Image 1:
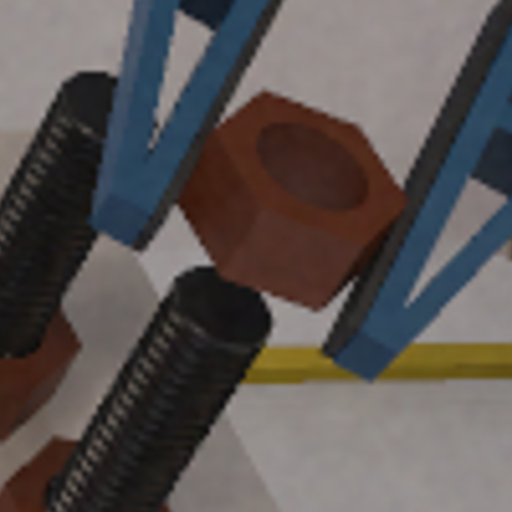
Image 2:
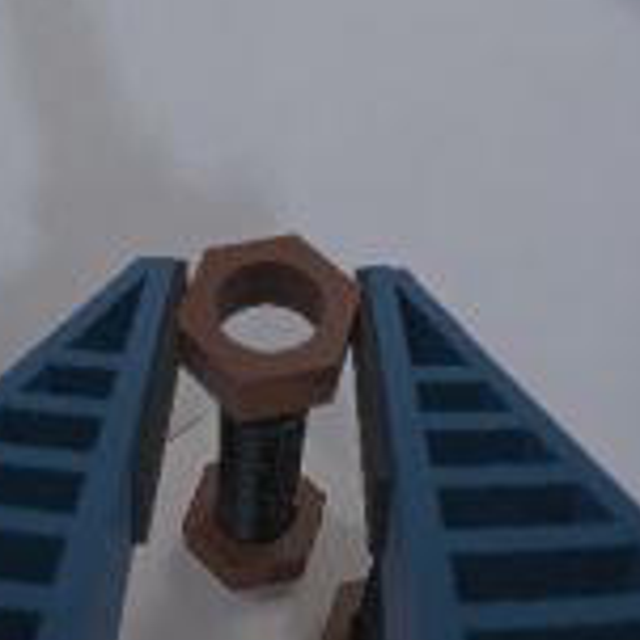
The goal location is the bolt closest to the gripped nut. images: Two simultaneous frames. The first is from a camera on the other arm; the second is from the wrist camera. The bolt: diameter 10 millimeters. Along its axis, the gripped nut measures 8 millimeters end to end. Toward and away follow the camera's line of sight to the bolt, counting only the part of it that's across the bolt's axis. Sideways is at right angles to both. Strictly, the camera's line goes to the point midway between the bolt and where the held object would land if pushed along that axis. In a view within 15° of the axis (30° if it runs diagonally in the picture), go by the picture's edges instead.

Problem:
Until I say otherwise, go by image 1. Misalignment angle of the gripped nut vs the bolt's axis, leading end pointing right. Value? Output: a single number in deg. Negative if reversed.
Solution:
-1
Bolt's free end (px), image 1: (224, 304)
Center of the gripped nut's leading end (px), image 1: (268, 235)
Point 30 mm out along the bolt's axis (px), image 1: (371, 66)
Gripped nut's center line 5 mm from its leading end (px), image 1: (294, 194)
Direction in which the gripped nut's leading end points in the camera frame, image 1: [-0.43, 0.69, 0.58]
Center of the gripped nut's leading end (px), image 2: (267, 348)
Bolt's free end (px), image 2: (264, 393)
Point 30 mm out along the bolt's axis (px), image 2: (277, 222)
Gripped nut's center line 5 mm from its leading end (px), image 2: (268, 323)
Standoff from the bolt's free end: 9.2 mm
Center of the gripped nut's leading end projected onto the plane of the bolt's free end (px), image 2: (264, 393)
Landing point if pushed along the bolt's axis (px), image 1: (225, 305)
